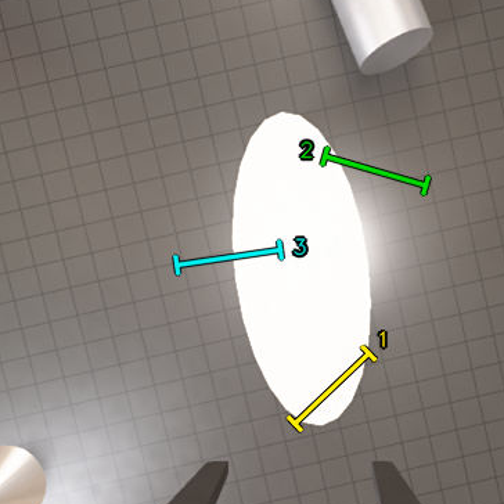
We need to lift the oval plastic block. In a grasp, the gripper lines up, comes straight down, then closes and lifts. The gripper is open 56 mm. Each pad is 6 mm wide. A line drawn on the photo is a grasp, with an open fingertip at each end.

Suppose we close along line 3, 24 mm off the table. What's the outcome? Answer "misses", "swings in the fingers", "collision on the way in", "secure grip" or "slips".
collision on the way in
